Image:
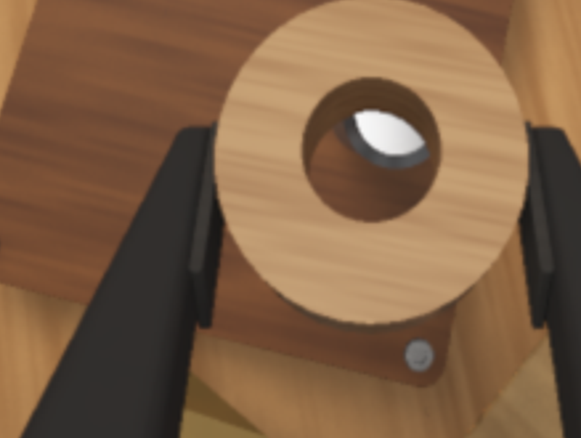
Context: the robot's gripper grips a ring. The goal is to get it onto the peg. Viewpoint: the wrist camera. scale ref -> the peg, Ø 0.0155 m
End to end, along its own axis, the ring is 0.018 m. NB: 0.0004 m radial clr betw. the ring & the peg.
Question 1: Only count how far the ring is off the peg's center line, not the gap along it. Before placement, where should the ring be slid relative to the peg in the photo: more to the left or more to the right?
It should be slid more to the right.
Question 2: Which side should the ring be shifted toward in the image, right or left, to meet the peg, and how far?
Right, 4.3 mm
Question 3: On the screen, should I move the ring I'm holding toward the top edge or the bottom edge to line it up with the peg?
top
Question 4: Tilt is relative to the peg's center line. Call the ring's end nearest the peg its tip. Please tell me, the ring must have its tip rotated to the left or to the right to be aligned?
To the left.
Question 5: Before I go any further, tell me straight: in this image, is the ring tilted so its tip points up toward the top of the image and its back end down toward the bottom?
No
